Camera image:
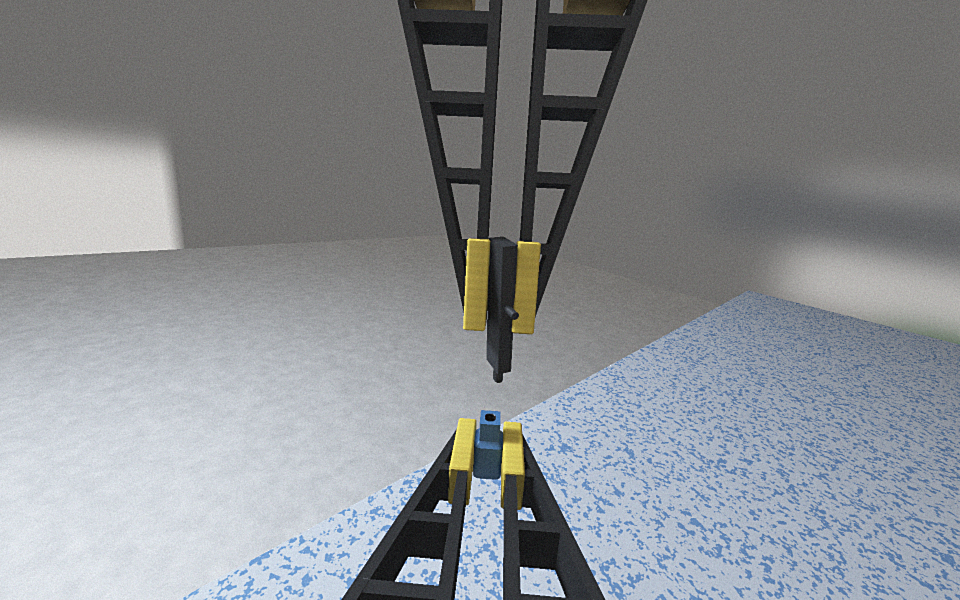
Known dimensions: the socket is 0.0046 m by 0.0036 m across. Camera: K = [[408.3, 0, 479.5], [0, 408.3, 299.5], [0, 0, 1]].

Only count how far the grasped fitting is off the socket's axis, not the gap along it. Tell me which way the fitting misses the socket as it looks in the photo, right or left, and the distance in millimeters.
Right, 1.8 millimeters
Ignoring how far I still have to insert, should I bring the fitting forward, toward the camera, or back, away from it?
I should bring it forward.
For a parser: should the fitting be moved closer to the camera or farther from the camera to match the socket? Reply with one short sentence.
It should be moved closer to the camera.
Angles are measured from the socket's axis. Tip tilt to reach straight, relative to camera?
5° toward the camera.
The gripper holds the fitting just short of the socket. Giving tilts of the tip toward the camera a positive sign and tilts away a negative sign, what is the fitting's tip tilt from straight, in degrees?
-5°
